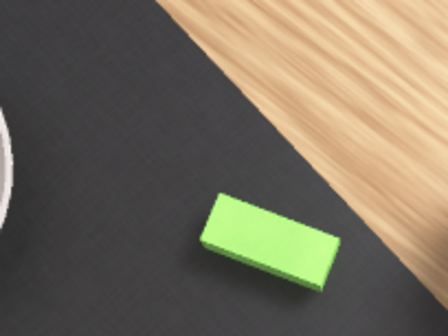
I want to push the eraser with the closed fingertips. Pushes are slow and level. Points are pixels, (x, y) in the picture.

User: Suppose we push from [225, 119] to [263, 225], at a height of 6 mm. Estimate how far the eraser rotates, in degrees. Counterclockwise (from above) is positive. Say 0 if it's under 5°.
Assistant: 22
